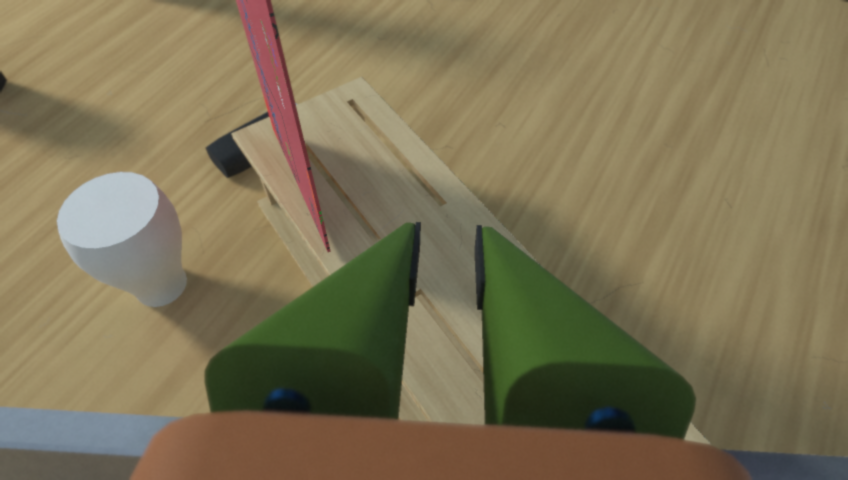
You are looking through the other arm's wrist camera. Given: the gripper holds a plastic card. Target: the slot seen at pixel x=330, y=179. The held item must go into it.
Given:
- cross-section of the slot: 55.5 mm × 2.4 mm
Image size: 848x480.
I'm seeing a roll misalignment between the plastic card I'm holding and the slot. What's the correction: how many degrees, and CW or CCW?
9.3° CCW
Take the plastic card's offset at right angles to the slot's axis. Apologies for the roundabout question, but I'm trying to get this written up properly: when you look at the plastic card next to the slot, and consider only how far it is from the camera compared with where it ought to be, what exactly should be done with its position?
Move it farther from the camera
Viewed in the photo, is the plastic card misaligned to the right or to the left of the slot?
Left
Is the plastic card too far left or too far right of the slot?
left
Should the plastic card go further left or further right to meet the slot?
right
